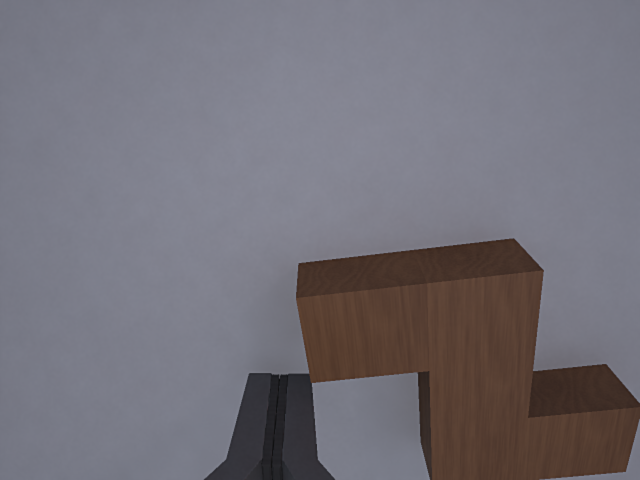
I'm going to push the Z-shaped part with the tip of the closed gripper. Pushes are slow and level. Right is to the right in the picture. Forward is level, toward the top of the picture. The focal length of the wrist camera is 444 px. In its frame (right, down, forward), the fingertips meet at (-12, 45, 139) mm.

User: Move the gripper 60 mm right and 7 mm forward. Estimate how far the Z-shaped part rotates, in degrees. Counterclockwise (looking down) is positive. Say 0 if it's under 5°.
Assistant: 0

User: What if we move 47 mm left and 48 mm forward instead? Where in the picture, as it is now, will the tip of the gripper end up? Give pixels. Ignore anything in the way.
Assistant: (97, 247)
